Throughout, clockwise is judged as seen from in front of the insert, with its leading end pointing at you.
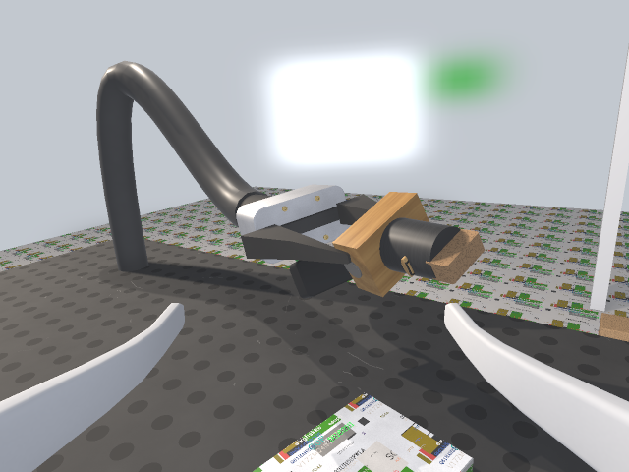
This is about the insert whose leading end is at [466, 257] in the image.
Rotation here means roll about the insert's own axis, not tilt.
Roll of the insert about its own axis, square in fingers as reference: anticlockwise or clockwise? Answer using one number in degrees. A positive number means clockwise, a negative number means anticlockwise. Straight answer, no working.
-19

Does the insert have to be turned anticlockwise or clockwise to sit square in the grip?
clockwise
